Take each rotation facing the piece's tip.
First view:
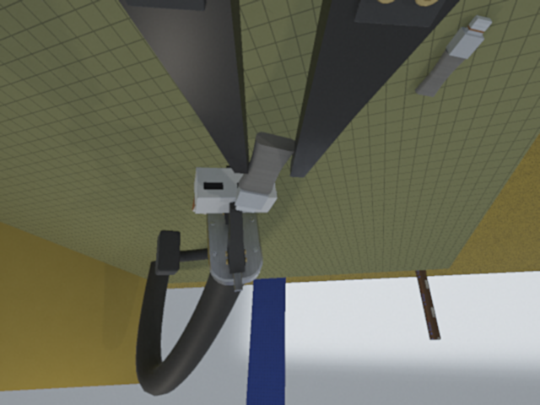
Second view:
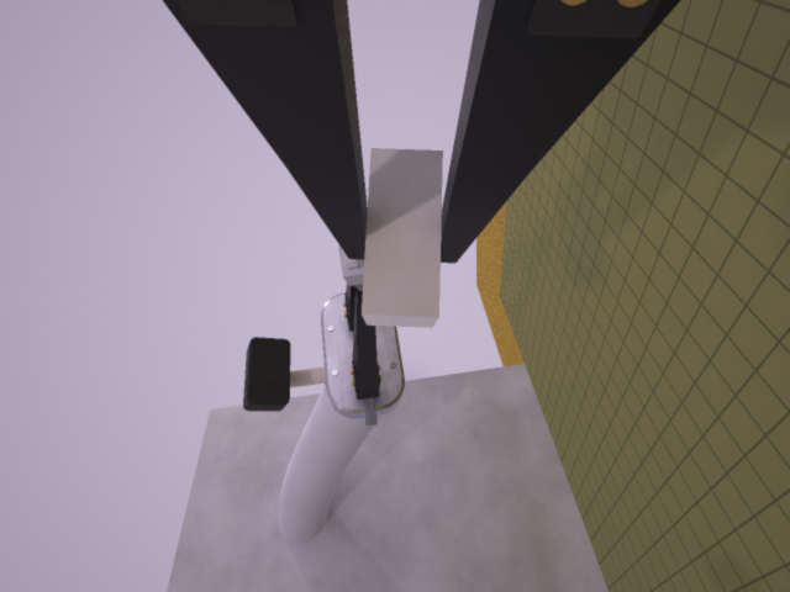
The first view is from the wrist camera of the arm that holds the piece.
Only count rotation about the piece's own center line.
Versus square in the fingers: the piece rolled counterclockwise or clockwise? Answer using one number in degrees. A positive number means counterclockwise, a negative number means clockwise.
0
